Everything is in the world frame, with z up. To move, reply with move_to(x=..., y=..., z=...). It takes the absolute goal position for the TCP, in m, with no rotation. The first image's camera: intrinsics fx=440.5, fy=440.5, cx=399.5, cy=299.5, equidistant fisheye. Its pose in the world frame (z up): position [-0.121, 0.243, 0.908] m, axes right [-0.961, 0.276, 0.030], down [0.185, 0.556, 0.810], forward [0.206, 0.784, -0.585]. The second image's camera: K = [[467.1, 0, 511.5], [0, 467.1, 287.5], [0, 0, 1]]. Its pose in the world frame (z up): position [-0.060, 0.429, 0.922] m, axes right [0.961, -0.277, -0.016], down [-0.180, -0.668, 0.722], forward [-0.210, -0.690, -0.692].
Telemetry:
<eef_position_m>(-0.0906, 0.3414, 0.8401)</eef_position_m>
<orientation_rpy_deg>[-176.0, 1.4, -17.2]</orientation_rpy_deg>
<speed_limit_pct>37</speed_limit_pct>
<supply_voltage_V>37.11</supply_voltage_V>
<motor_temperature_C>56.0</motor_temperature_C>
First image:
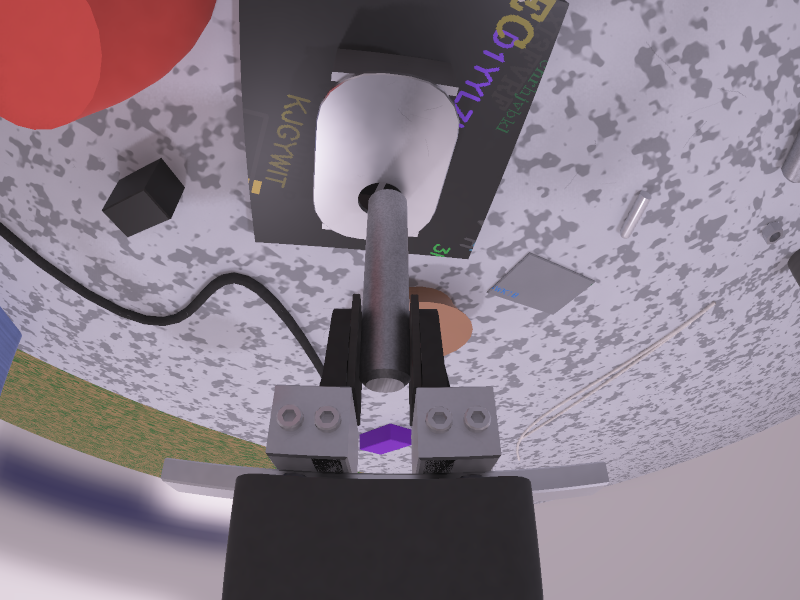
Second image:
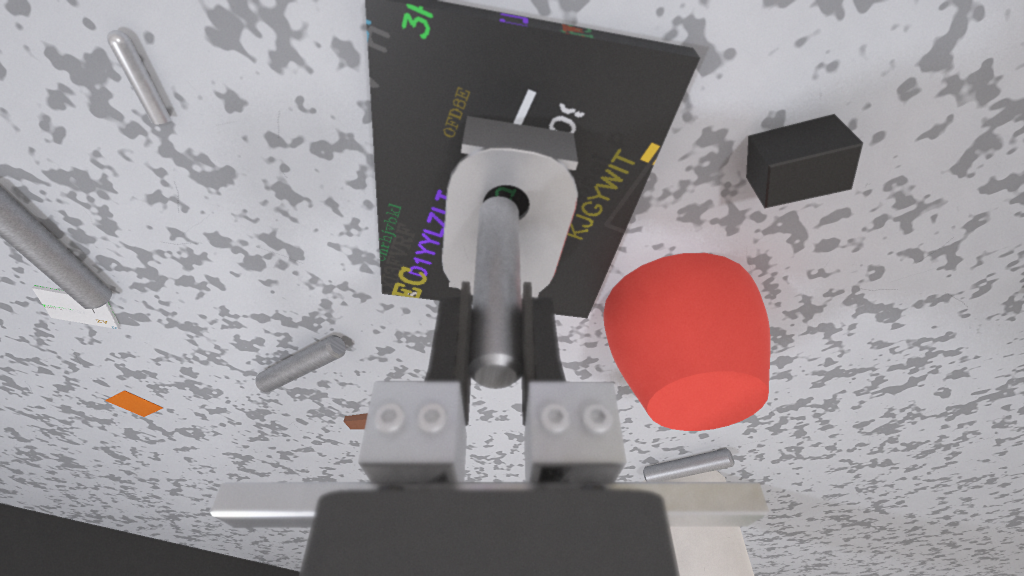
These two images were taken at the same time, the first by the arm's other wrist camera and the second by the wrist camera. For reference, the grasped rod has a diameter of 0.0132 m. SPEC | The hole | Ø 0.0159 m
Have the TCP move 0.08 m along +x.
move_to(x=-0.0106, y=0.3414, z=0.8401)

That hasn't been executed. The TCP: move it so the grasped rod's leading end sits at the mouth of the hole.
move_to(x=-0.0878, y=0.3420, z=0.8386)
